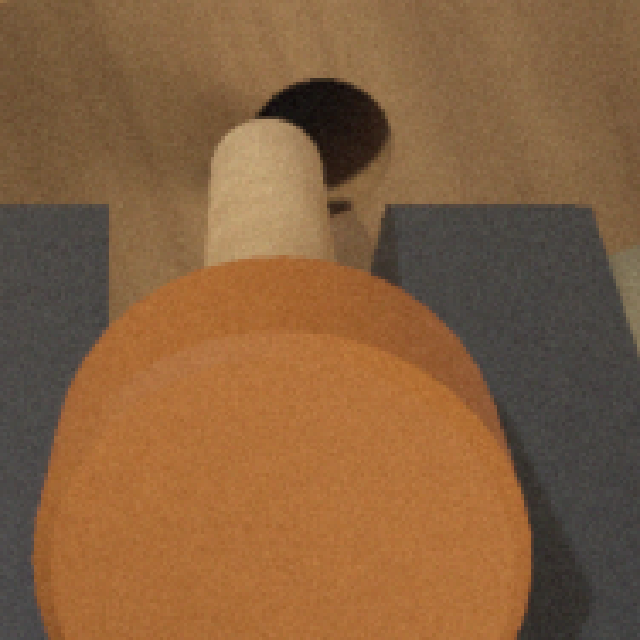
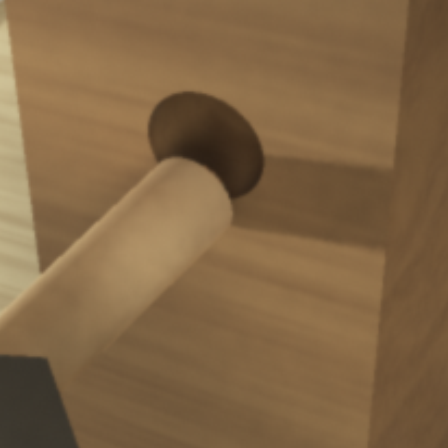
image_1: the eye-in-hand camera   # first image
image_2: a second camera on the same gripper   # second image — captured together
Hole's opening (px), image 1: (319,148)
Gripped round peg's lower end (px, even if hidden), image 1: (266,169)
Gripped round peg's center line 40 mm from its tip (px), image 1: (279,552)
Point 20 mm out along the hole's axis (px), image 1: (373,340)
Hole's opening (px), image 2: (204,147)
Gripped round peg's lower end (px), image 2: (200,189)
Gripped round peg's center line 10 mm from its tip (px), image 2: (75,310)
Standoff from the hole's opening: 0.0003 m
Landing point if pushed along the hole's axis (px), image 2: (203,185)
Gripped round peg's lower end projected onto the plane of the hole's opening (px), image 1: (265,166)

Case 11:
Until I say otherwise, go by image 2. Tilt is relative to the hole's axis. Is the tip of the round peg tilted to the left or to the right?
The tip is tilted to the right.

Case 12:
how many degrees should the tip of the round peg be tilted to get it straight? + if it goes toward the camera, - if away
-5°

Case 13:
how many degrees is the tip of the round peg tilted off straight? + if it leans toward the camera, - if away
+5°

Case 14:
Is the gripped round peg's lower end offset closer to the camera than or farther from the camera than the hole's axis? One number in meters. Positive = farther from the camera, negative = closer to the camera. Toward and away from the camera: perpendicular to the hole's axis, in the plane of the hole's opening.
0.0021

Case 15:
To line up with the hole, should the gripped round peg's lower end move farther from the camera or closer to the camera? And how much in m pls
Closer, 0.0021 m

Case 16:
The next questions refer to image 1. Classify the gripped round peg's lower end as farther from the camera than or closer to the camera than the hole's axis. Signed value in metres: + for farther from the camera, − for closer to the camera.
0.0002
